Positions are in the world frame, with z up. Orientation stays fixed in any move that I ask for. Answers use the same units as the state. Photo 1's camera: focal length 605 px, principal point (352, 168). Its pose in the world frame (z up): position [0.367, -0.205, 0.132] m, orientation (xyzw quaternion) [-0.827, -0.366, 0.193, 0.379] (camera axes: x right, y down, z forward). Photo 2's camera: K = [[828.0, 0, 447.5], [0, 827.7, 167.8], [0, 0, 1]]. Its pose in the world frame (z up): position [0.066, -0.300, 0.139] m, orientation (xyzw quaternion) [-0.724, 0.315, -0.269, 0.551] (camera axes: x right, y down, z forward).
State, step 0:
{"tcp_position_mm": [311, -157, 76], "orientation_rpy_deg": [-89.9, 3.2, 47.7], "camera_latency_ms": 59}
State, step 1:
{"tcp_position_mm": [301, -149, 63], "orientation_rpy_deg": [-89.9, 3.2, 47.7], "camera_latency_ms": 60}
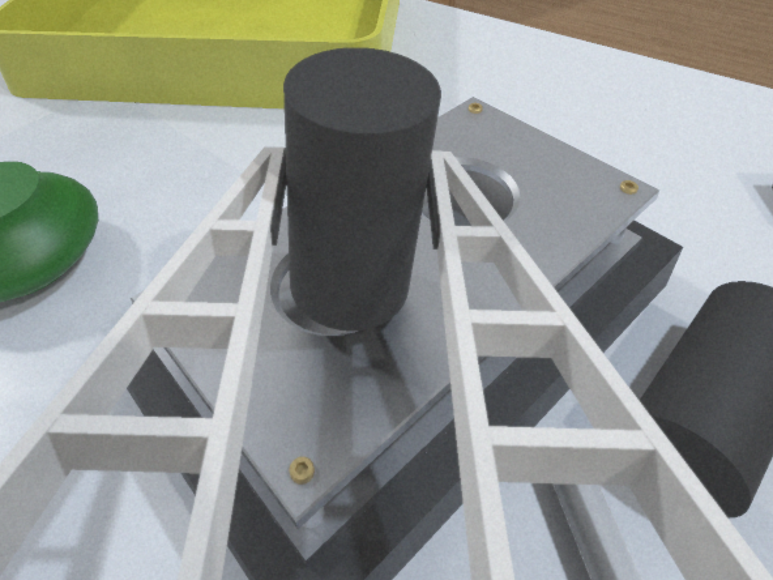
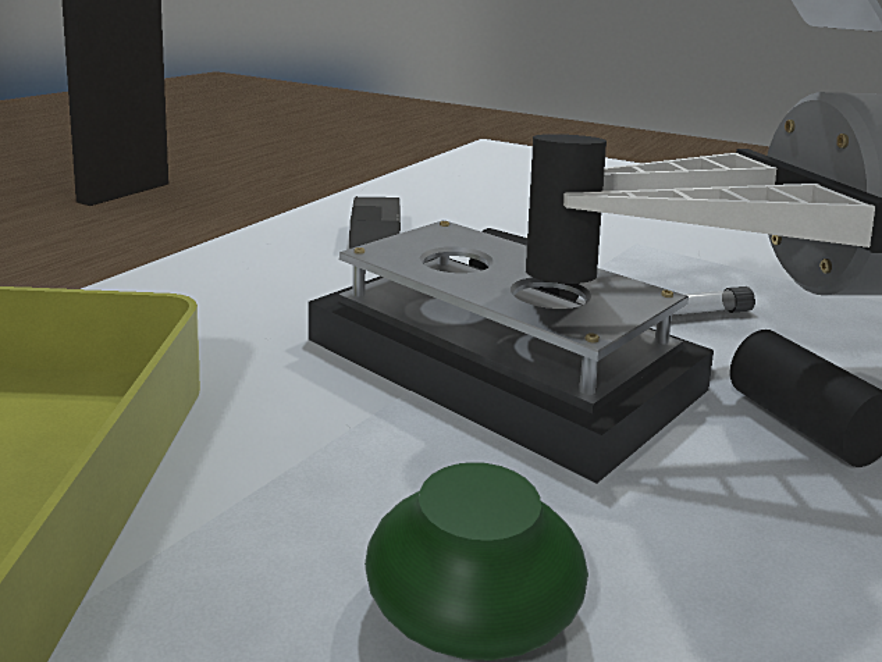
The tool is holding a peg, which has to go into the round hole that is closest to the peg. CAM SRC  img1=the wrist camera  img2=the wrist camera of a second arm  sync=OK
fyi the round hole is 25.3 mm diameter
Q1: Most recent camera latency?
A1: 60 ms
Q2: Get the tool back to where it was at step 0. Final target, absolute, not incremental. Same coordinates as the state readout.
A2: [311, -157, 76]
